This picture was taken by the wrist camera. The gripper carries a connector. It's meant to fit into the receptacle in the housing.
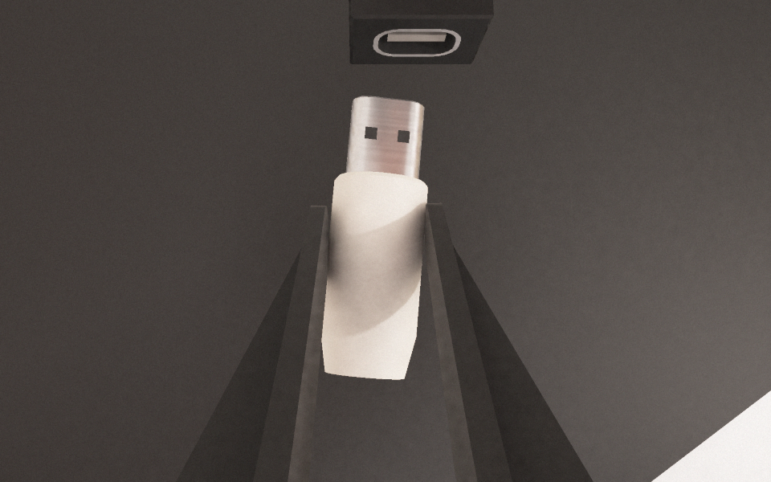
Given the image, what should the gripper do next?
Tilt the connector's tail end 6.3° right, pivoting on its leading end. Turn it 2.1° counterclockwise, as seen from its tail end. Move the connector 4.5 mm right and 2.4 mm towards the camera. Then guide it straight in.

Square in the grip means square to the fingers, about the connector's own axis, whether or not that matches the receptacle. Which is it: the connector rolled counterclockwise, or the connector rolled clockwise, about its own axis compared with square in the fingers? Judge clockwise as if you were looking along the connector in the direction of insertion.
Clockwise
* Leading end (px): (388,105)
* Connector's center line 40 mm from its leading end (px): (364,374)
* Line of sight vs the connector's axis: 71.6°
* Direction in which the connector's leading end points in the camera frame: [0.09, -0.99, 0.12]
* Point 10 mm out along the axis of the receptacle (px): (418,107)
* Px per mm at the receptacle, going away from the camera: 3.0
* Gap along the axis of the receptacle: 8.6 mm
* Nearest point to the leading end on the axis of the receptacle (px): (418,98)
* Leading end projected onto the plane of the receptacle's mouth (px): (386,51)
